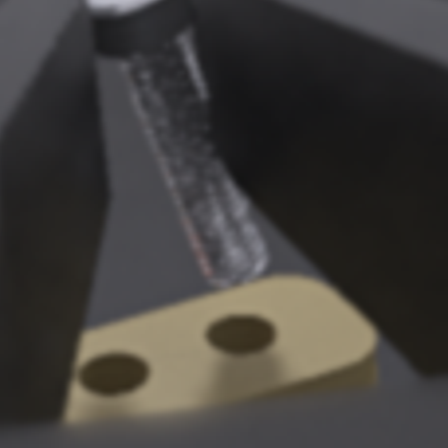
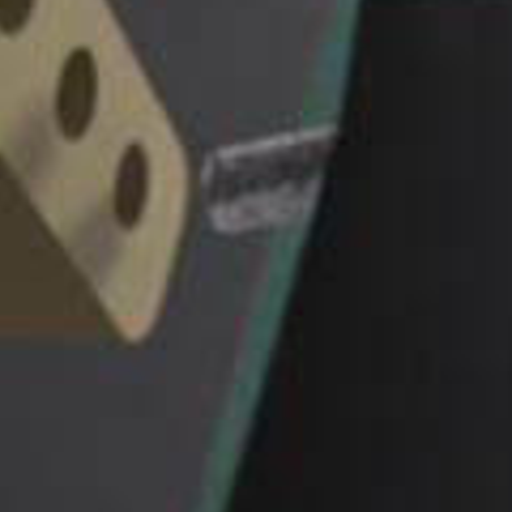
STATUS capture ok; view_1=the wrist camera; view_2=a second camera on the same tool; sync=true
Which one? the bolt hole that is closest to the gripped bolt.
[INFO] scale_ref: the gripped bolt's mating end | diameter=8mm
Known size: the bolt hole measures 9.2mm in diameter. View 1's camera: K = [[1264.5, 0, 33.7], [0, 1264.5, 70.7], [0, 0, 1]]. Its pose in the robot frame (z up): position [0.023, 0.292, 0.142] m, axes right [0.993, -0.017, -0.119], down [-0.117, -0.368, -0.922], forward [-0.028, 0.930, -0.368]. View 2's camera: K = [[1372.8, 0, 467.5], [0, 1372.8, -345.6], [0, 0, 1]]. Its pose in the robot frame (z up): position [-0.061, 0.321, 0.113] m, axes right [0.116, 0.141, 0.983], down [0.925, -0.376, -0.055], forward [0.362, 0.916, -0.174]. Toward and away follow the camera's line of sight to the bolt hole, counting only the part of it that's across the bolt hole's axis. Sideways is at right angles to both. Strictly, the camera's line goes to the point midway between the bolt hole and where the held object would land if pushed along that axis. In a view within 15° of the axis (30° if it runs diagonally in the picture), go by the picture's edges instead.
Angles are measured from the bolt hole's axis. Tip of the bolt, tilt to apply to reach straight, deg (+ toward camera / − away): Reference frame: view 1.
3°
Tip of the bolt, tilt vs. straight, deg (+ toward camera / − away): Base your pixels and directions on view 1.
-3°
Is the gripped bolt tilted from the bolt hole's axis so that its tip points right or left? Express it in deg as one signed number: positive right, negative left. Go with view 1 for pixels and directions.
14
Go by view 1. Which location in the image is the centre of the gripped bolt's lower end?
(236, 267)
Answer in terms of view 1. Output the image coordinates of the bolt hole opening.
(241, 333)
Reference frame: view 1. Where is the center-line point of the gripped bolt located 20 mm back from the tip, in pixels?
(183, 131)
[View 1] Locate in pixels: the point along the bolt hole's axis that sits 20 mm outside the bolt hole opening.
(231, 194)
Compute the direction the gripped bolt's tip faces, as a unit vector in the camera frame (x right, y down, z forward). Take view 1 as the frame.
[0.37, 0.86, 0.37]
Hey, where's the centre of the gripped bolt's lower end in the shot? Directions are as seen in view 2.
(220, 191)
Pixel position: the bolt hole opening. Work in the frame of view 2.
(132, 186)
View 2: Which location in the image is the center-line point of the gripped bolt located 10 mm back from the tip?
(305, 174)
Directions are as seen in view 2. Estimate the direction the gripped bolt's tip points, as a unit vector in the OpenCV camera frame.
[-0.92, 0.28, 0.28]
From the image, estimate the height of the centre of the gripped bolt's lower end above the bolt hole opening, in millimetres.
10.2
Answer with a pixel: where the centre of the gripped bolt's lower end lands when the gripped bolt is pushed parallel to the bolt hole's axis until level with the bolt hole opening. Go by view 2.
(129, 190)
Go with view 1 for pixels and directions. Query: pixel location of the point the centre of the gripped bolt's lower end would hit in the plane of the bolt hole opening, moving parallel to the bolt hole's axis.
(241, 336)
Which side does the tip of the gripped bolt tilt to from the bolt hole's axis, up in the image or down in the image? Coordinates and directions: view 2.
Down
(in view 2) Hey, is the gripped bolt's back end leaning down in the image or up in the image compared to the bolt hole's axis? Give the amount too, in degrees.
10° up
